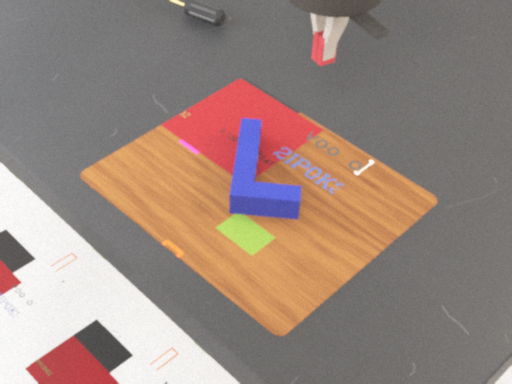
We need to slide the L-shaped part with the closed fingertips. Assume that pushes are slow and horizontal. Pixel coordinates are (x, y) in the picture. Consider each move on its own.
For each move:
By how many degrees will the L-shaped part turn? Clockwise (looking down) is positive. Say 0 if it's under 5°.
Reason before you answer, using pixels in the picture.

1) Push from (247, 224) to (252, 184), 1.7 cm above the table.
Center of mass: (254, 174)
The line of the push goes through the center of mass.
That leaves almost no lever to turn it.
Answer: 0

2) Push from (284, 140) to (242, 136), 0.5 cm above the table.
Center of mass: (254, 174)
Looking along the push, its line passes 5.7 cm right of the center of mass.
Pushing on the right turns it counterclockwise.
Answer: -19

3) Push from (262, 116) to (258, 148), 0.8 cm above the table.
Center of mass: (254, 174)
The line of the push goes through the center of mass.
That leaves almost no lever to turn it.
Answer: 0

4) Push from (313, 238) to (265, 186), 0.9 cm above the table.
Center of mass: (254, 174)
Looking along the push, its line passes 0.1 cm right of the center of mass.
The fingertip meets that side 39° from head-on, so it slides along it, and the force ends up right of the center of mass.
That turns it counterclockwise.
Answer: -8

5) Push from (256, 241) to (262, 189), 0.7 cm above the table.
Center of mass: (254, 174)
Looking along the push, its line passes 0.9 cm right of the center of mass.
Pushing on the right turns it counterclockwise.
Answer: -9
